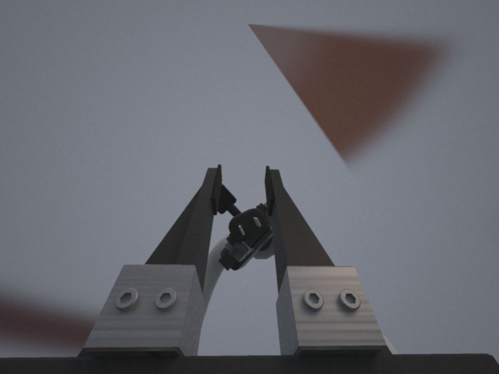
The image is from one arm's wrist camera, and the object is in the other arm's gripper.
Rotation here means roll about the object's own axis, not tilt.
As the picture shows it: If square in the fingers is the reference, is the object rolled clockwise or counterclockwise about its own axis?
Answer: clockwise
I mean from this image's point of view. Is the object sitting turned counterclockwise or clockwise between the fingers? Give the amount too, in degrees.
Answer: clockwise, 18.8 degrees
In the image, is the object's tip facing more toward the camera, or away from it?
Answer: toward
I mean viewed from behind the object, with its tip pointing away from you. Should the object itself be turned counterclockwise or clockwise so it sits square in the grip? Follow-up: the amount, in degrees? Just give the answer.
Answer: clockwise, 18.8 degrees
